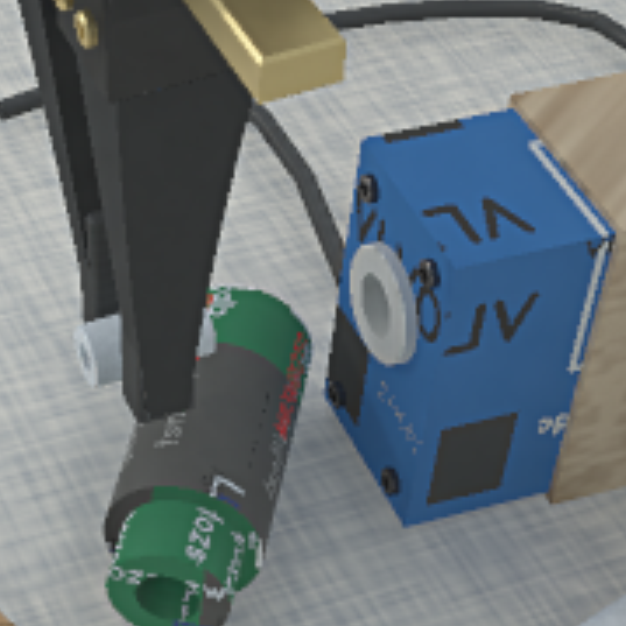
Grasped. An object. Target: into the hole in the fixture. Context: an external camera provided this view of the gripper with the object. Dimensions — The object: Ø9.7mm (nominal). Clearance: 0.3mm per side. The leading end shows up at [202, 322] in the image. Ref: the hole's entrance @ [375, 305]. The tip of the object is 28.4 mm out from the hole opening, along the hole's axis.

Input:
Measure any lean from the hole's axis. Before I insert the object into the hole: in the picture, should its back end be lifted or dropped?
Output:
Lifted

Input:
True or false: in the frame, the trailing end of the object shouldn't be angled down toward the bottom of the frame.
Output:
True

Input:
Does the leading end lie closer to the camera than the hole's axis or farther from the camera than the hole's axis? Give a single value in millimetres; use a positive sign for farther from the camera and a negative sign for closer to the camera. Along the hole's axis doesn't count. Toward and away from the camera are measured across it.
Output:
-2

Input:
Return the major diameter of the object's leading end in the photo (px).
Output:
64

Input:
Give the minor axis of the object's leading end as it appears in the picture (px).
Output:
18

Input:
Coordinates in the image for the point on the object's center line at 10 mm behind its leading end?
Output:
[140, 340]

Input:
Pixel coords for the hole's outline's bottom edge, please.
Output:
[382, 337]

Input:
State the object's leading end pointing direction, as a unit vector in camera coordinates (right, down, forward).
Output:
[0.94, -0.28, 0.19]

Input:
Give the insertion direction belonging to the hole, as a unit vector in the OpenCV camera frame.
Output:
[0.95, -0.20, 0.23]

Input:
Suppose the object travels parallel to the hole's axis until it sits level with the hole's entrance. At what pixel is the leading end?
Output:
[375, 284]

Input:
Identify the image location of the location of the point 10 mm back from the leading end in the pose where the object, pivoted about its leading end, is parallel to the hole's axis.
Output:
[140, 335]
